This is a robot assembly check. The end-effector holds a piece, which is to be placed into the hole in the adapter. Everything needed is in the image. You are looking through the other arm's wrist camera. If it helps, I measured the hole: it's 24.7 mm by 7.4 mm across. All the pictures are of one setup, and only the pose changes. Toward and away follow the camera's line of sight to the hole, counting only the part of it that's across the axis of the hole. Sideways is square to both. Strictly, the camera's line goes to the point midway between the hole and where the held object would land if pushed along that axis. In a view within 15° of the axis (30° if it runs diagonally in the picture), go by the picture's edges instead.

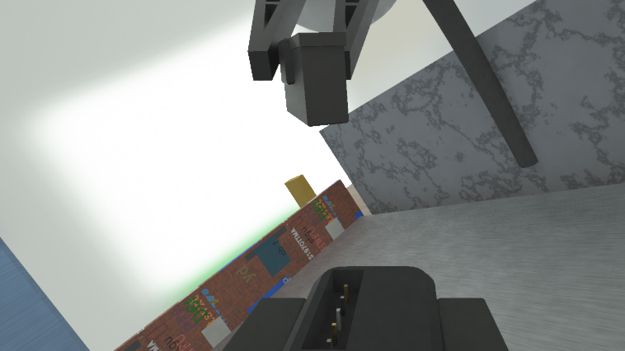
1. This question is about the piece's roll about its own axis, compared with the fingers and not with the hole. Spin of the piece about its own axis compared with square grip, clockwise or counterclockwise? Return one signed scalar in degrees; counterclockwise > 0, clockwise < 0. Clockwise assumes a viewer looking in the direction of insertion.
18

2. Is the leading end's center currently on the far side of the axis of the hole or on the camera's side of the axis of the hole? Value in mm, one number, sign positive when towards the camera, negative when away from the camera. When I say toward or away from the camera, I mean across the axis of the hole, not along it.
-2.6
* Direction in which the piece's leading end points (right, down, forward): [0.05, 0.98, 0.17]

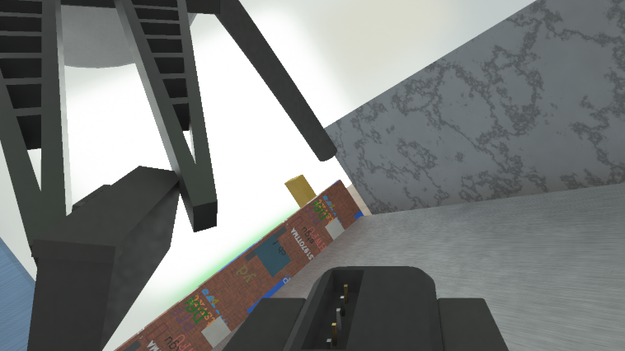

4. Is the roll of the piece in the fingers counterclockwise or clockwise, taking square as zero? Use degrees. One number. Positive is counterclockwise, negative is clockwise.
-26

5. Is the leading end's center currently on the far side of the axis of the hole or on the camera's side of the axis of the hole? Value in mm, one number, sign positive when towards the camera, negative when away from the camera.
4.4
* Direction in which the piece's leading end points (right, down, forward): [-0.25, 0.96, 0.13]

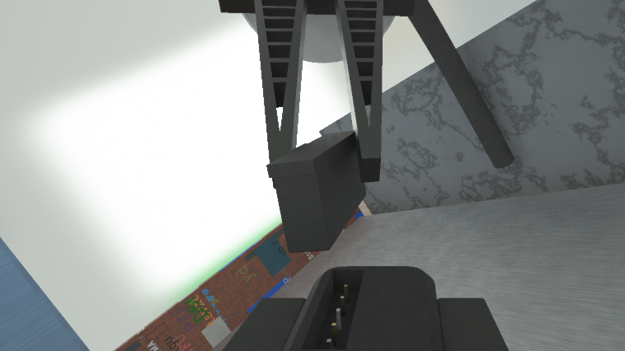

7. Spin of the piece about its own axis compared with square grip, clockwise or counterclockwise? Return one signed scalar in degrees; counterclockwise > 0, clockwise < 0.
-20

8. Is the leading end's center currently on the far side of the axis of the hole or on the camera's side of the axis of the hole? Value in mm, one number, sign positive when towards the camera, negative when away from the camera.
2.9
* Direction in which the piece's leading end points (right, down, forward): [0.15, 0.98, 0.14]

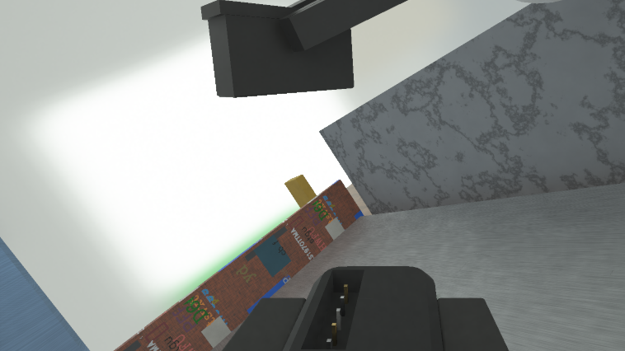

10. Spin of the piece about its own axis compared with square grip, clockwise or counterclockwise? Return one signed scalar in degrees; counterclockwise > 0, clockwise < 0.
0

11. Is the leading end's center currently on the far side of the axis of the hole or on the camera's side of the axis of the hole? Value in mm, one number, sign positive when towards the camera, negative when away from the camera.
-1.7
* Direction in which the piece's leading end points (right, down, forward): [0.04, 0.99, 0.16]

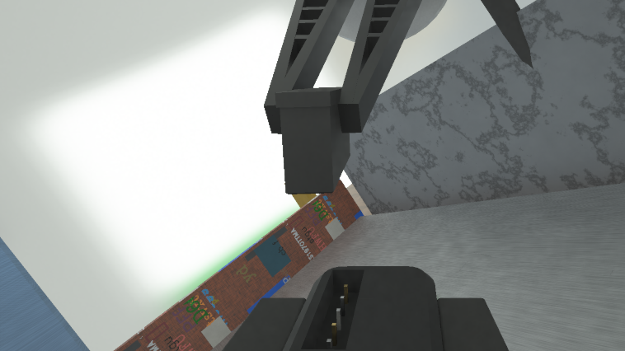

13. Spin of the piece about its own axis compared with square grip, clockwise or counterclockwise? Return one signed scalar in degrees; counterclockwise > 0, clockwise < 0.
4

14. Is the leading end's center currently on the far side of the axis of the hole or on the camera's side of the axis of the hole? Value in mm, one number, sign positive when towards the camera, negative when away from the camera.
5.1
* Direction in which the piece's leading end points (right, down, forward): [0.02, 0.99, 0.14]
